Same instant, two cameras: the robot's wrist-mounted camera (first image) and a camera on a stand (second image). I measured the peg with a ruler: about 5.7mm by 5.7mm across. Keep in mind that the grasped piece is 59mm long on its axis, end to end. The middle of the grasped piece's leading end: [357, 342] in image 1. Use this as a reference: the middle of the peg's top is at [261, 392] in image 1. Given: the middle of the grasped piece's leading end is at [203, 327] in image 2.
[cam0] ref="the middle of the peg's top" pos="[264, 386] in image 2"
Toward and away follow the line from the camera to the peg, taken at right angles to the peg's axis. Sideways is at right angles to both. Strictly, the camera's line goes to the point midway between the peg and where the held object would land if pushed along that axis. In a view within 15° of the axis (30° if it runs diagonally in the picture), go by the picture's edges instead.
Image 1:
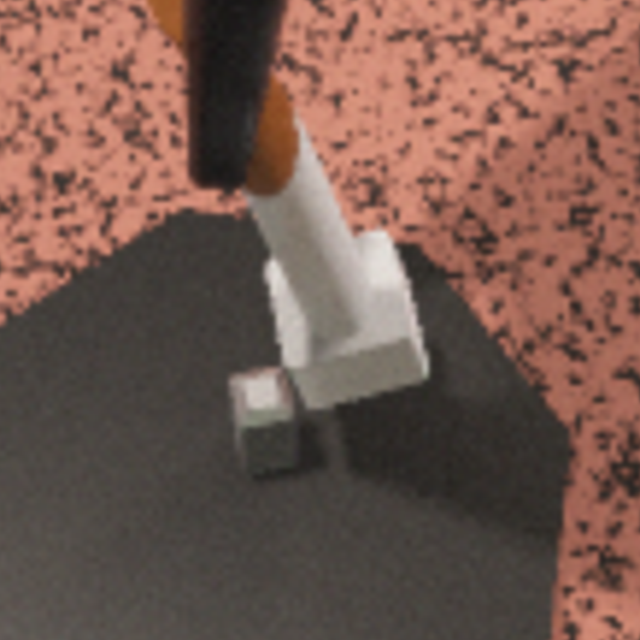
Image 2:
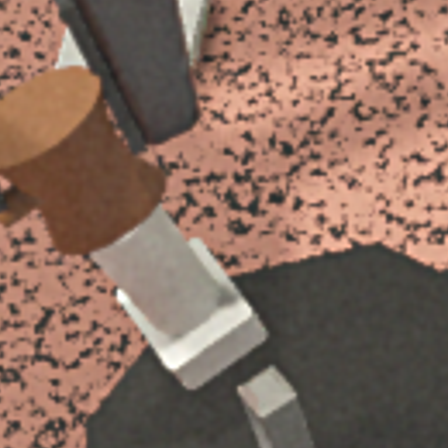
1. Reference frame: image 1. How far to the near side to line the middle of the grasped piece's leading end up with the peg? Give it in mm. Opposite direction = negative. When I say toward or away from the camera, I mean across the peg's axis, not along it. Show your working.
Image 1: bottom at [357, 342], peg at [261, 392]
Image 2: bottom at [203, 327], peg at [264, 386]
Let g be the gap along the axis, d the offset away from image 1's camera, and s the offset to the right in image 1
s ≈ 9.5 mm
In image 1 it looks 4.4 mm out along the axis: 0.35 g + 0.93 d - 0.06 s = 4.4
In image 2 it looks 9.5 mm out along the axis: 0.57 g - 0.04 d + 0.82 s = 9.5
Solving: g = 3.3 mm, d = 4.1 mm
=> 4.1

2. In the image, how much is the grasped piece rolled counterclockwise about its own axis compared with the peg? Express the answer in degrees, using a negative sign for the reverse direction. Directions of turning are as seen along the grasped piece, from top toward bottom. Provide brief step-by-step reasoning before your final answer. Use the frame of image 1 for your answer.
Across its bottom, its midline runs from [297, 358] to [418, 325]
Matched to the peg, that would run from [298, 361] to [417, 323]
So it's rolled about 2° clockwise
=> -2

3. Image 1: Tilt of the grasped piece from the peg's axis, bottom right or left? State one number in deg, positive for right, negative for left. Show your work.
Bottom at [357, 342]
30 mm back along its center line: [280, 177]
If it were straight, that would be at [365, 210]
The difference has a component of 84.3 px left
At about 11.47 px/mm, that's 84.3 / 11.47 = 7.3 mm
Its top leans asin(7.3 / 30) = 14° that way, so its bottom points right
=> 14

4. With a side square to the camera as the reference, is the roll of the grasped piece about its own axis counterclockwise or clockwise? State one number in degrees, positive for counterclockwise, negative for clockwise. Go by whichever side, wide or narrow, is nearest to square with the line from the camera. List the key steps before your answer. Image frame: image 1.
Across its bottom, its midline runs from [297, 358] to [418, 325]
Square to the camera, that would run from [300, 368] to [414, 315]
So it's rolled about 11° clockwise
=> -11

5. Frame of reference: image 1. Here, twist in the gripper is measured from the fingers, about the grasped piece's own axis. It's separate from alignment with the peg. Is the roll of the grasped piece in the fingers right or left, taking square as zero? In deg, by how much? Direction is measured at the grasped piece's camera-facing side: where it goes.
10 deg right

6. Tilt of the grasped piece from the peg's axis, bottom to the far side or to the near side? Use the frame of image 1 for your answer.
near side

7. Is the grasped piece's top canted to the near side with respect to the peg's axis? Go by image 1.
no
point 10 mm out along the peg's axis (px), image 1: [259, 355]
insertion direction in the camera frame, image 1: [0.08, 0.49, 0.87]
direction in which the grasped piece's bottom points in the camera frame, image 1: [0.31, 0.58, 0.76]
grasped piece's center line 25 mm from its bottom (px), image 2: [144, 253]
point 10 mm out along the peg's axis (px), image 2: [247, 341]
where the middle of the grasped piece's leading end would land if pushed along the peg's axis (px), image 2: [209, 341]
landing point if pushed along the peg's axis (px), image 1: [357, 354]

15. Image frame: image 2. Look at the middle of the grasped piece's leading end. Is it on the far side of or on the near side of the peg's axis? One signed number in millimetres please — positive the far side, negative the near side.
9.4

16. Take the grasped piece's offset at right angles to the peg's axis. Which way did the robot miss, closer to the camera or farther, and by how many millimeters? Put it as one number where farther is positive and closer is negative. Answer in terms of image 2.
+9.4 mm

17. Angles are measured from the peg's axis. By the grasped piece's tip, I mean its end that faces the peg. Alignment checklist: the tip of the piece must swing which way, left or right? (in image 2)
left

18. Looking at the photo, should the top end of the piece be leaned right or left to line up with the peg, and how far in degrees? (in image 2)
Right, 7°
